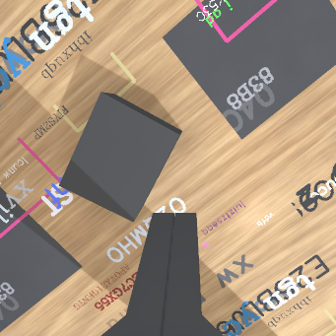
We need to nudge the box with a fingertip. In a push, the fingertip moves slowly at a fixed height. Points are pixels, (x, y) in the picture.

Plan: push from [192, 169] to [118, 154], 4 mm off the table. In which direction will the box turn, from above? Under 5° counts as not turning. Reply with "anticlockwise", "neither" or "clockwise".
neither
